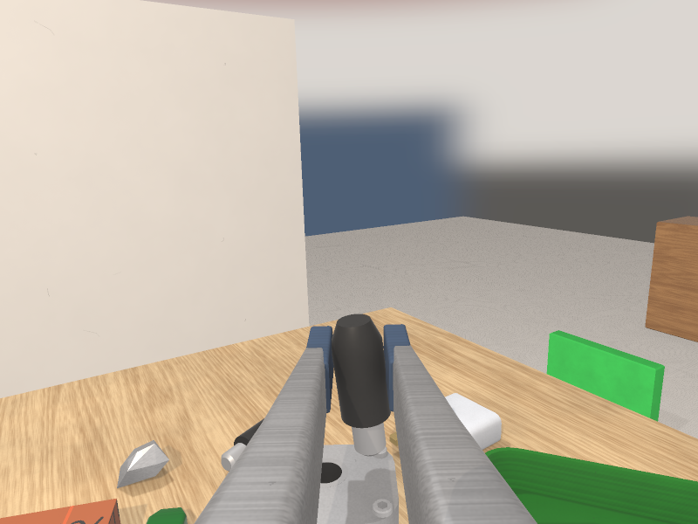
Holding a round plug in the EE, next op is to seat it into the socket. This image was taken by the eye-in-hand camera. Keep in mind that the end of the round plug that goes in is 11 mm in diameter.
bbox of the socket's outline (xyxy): [309, 462, 341, 483]
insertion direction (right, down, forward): [0.03, 0.97, 0.22]
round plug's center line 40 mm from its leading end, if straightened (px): (368, 340)
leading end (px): (370, 448)
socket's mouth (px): (325, 472)
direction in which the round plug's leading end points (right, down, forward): [0.12, 0.96, 0.25]
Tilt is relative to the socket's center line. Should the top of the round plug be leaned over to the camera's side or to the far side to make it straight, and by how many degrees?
To the far side, 1.8 degrees.
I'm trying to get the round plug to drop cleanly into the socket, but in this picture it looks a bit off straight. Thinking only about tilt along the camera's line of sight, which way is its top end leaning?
Toward the camera
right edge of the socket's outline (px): (342, 471)
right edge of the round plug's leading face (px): (381, 447)
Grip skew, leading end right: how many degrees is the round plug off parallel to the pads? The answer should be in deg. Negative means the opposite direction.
+5.7
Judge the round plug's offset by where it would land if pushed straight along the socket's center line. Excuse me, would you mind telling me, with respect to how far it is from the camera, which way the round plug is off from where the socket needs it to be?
Too near the camera
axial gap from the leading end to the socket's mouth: 9.2 mm
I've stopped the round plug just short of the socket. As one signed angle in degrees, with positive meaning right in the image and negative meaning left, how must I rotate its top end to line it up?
5.7°
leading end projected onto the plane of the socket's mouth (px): (371, 472)
